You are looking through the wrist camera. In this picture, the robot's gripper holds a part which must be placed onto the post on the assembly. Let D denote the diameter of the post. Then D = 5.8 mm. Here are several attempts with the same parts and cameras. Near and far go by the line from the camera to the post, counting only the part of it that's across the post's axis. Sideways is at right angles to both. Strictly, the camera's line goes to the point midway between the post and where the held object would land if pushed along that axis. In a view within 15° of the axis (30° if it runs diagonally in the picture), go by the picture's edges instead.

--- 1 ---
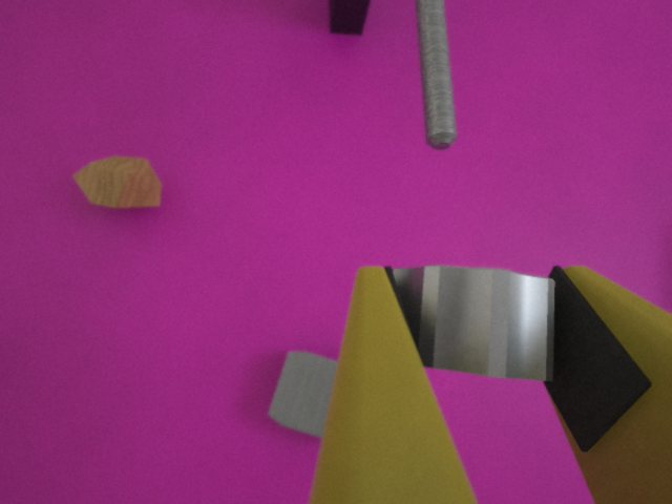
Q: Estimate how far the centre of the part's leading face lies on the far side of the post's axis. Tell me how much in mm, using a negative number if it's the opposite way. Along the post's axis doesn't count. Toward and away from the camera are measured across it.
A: -4.9
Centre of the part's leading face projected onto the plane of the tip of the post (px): (453, 132)
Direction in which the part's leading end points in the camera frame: [0.11, -0.98, 0.17]

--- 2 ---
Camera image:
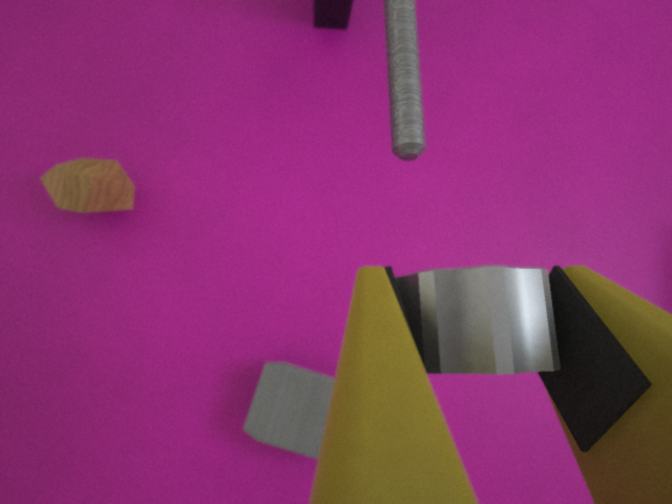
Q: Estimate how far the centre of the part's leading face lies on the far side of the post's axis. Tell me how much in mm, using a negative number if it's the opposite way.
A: 2.6
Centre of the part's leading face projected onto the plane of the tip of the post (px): (451, 158)
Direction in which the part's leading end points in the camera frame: [-0.02, -0.98, 0.20]

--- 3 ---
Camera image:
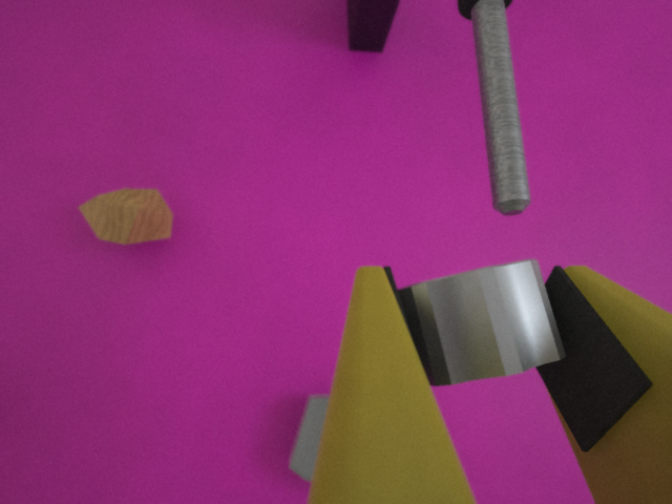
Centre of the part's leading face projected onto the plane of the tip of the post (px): (448, 218)
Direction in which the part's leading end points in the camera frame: [-0.21, -0.96, 0.17]
